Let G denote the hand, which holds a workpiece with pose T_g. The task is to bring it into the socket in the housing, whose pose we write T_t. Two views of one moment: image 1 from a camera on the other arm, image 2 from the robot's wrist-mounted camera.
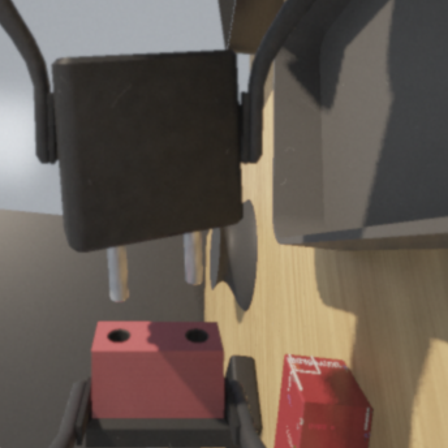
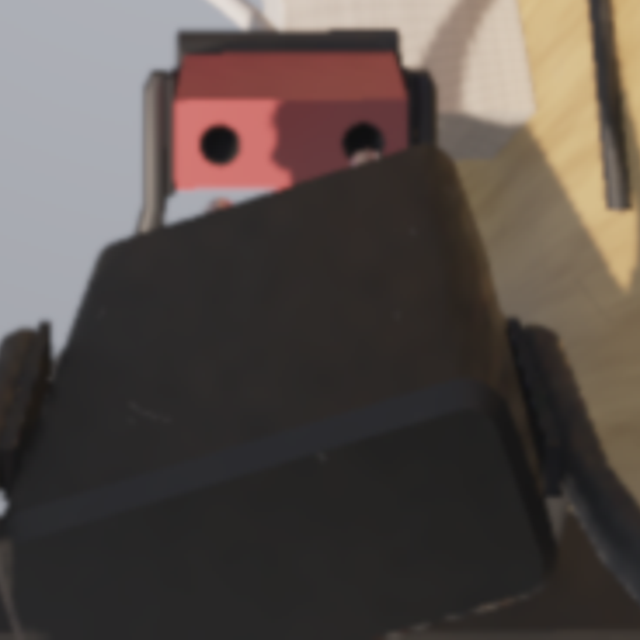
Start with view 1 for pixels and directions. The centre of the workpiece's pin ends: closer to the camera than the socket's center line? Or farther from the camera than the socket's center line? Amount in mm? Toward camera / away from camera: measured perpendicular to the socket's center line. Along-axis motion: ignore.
Closer, 0.3 mm
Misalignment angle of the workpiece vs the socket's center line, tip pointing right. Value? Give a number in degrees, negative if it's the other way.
3
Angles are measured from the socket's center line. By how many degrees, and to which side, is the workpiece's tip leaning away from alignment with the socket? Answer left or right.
3 degrees, right
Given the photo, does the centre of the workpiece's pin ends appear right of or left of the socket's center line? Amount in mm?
Right, 0.1 mm
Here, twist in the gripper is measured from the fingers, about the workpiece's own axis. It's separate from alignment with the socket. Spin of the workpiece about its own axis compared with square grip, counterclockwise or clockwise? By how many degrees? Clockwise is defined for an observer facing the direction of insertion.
Counterclockwise, 18 degrees
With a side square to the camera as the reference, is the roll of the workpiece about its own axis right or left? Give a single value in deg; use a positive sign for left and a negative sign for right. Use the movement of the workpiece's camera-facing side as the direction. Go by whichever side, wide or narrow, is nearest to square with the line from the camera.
-17
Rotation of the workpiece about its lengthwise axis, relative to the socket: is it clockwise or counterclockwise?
Counterclockwise
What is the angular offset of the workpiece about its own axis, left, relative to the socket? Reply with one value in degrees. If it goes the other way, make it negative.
-18
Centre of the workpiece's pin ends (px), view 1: (158, 289)
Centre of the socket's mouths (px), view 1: (157, 335)
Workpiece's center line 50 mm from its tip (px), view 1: (146, 82)
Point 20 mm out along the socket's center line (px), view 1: (157, 256)
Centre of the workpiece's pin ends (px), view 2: (294, 190)
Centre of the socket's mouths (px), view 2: (291, 144)
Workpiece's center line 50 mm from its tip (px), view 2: (273, 500)
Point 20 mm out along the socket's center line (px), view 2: (295, 222)
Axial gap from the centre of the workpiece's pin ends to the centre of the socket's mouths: 11.8 mm
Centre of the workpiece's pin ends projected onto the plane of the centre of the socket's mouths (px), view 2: (292, 146)
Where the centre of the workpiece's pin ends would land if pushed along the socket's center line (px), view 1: (158, 336)
